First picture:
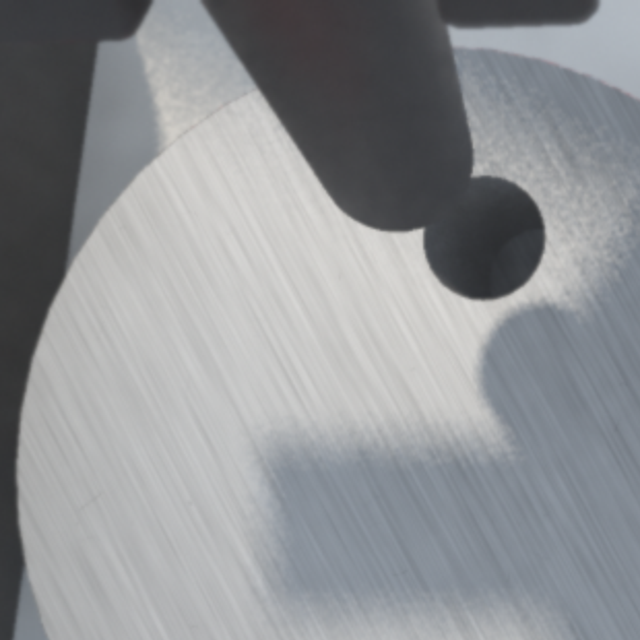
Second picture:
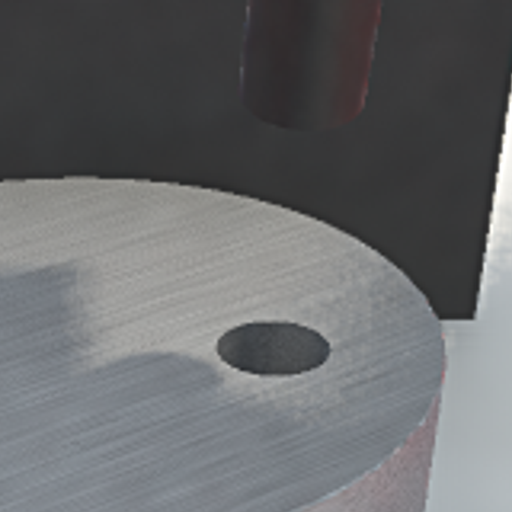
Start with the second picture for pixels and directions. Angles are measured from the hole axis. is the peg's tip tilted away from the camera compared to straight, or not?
yes
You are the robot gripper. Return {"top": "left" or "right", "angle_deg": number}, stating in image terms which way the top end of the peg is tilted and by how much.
{"top": "right", "angle_deg": 4}
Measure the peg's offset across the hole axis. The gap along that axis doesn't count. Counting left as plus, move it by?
1 mm
